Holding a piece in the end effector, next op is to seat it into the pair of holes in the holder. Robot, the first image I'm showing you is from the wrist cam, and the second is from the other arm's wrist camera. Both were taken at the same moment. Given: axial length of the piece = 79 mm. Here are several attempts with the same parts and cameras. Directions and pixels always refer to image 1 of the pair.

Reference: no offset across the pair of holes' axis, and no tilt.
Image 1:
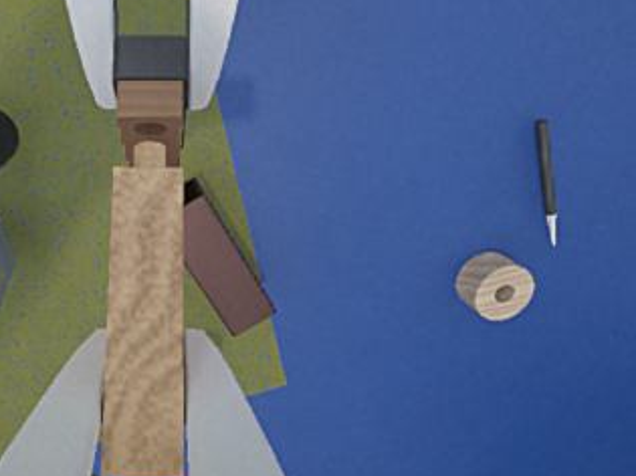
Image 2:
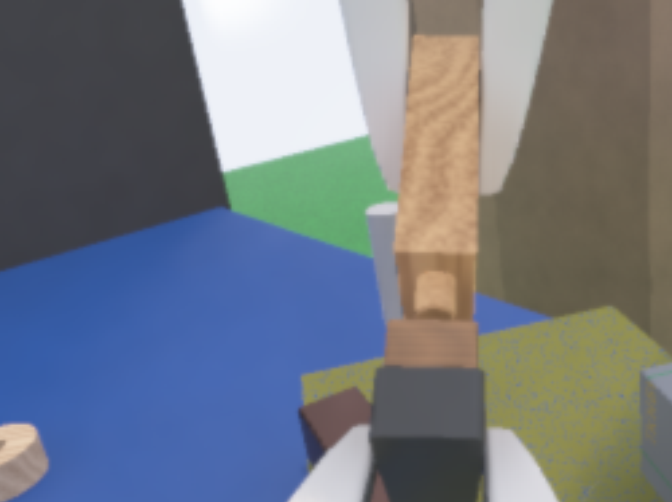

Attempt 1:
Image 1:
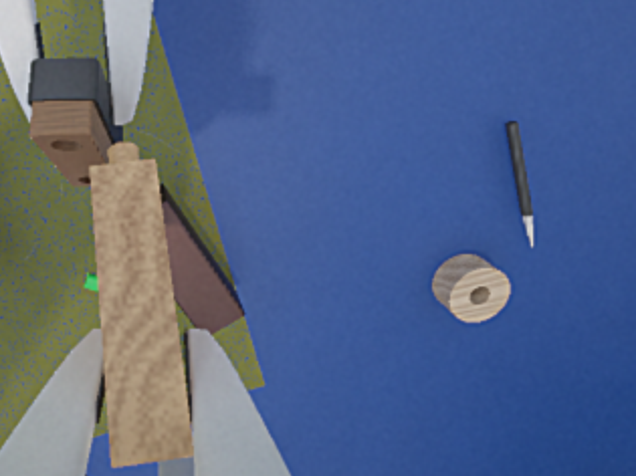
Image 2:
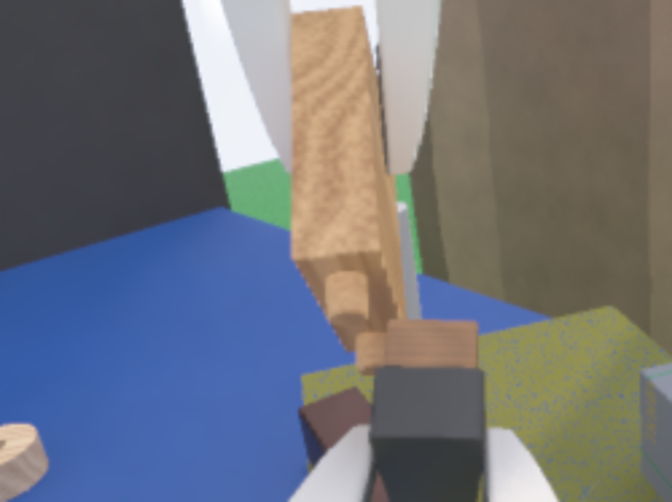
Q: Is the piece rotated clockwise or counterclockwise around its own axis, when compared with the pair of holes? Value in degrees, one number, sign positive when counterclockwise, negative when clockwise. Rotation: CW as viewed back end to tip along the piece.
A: -3
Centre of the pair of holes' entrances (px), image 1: (79, 164)
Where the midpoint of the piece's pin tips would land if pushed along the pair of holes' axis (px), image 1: (128, 160)

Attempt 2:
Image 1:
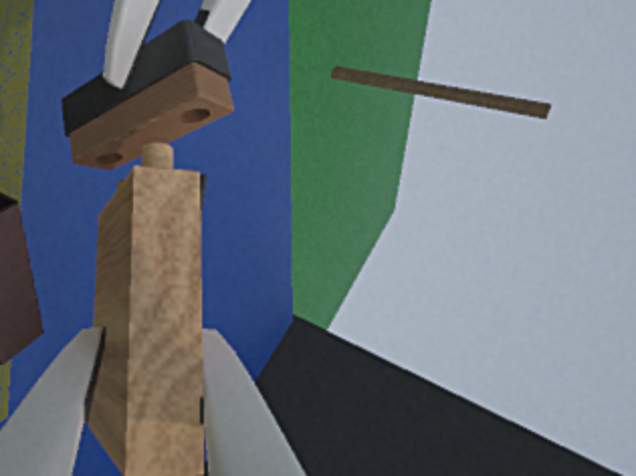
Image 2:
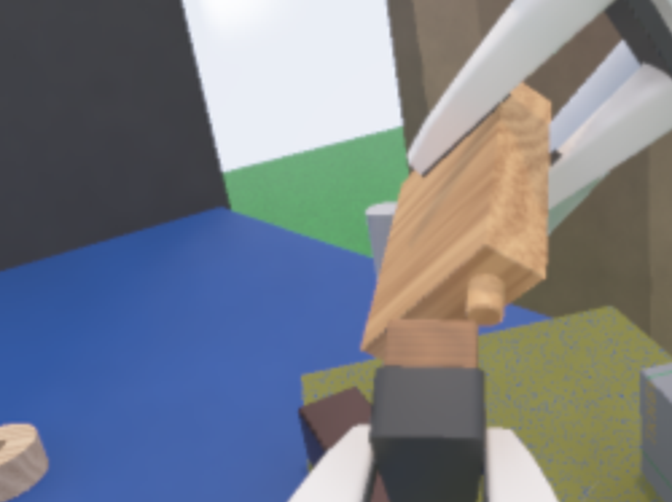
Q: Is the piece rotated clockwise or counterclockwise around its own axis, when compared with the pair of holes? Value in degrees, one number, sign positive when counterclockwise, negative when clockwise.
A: 34
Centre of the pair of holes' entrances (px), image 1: (148, 138)
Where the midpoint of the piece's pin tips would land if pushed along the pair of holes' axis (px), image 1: (137, 143)

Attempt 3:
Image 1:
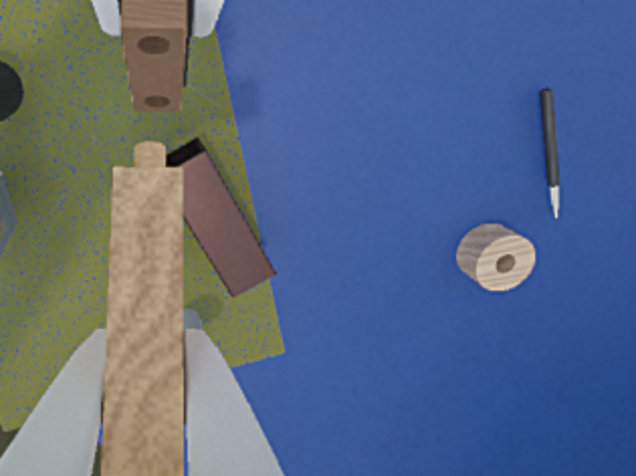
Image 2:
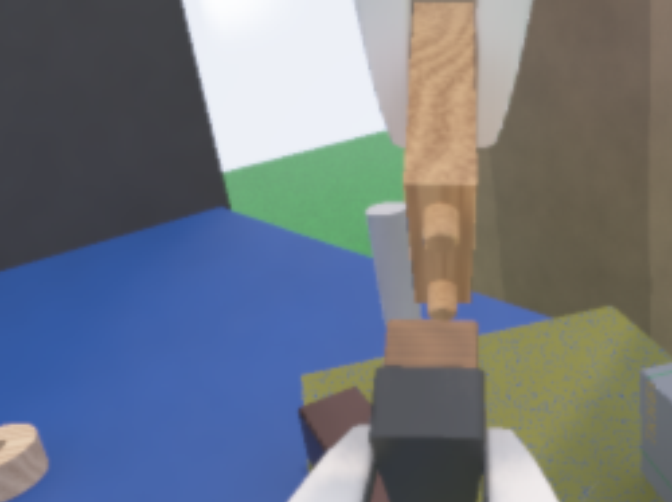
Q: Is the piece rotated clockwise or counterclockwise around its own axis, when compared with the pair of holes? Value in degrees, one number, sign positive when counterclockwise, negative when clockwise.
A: 0
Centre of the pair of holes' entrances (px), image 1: (155, 76)
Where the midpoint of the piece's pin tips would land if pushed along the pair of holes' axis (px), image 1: (155, 85)

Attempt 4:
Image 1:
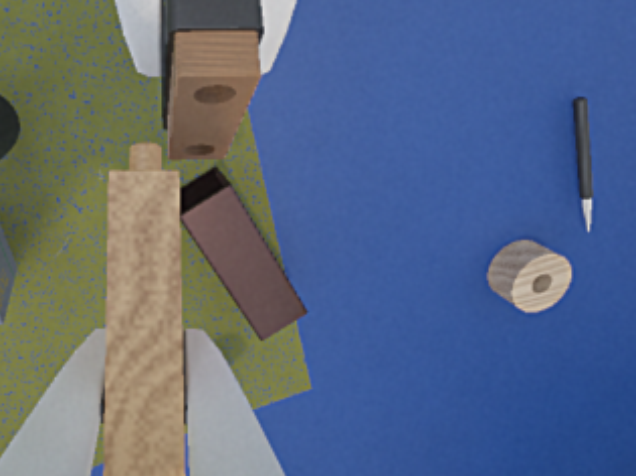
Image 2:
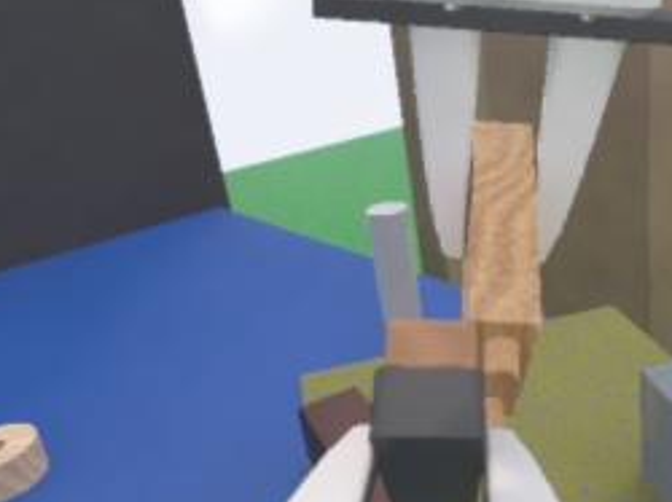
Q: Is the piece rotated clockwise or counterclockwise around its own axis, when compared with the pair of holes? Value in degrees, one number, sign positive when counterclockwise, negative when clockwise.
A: 2
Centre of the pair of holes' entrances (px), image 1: (205, 126)
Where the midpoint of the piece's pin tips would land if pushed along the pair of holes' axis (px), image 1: (148, 159)
